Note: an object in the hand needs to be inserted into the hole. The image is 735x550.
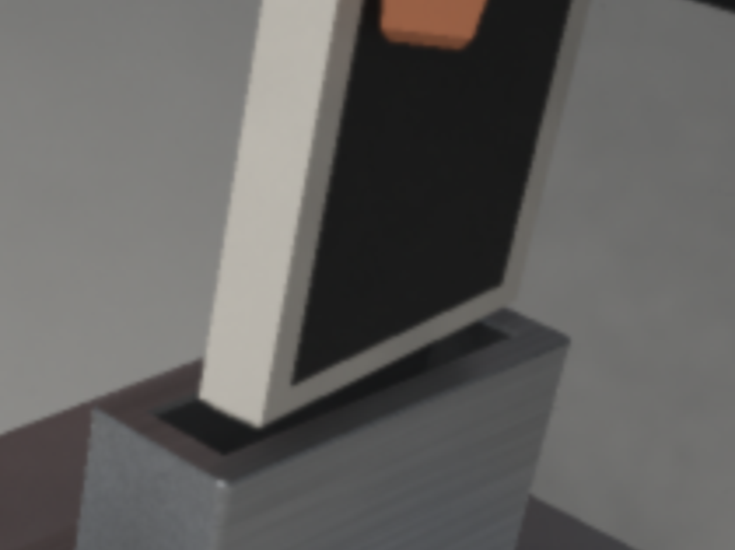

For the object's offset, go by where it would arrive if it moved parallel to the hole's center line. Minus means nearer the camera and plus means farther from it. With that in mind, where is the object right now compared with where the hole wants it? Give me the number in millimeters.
-4.6 mm

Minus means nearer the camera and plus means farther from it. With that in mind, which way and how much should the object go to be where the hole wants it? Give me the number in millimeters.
+4.6 mm

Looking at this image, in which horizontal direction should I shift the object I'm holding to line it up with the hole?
To the left.

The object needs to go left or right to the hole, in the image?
Left

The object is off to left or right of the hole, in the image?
Right

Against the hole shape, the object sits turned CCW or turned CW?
CCW
